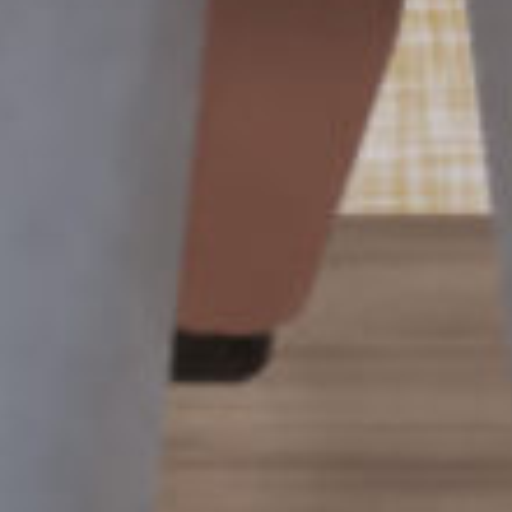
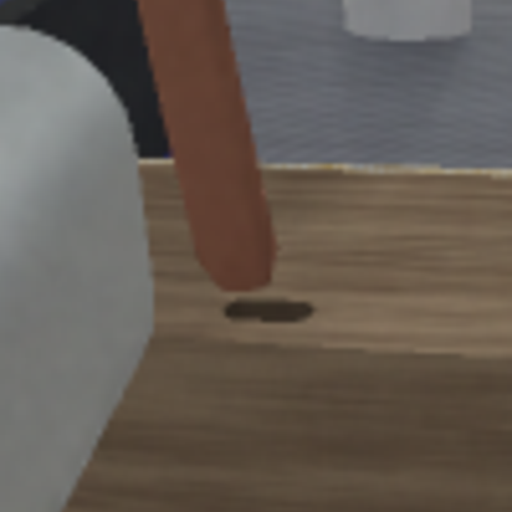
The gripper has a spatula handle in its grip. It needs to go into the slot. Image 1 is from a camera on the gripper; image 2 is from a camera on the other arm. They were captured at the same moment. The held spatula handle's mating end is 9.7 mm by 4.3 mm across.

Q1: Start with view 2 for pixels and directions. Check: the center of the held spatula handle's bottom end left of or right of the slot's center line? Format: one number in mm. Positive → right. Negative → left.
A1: -2.4

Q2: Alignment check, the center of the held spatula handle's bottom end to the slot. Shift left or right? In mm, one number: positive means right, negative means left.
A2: 2.4

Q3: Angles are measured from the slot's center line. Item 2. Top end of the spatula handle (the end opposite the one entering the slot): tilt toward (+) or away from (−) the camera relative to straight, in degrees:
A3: -2°

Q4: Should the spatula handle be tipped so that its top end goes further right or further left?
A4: right

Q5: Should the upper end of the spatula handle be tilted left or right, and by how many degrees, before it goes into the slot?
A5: Right, 7 degrees
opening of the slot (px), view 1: (184, 339)
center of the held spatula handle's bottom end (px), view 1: (220, 312)
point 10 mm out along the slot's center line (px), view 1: (175, 277)
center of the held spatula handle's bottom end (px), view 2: (245, 286)
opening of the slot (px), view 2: (268, 310)
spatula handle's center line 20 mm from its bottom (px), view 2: (207, 123)
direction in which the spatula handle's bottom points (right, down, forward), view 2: [0.13, 0.93, 0.35]
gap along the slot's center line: 3.2 mm
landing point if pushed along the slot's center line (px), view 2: (248, 311)
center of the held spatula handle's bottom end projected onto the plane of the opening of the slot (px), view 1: (222, 331)

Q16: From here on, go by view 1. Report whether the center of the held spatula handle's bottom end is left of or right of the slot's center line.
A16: right

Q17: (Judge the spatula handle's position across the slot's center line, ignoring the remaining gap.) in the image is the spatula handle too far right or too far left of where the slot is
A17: too far right
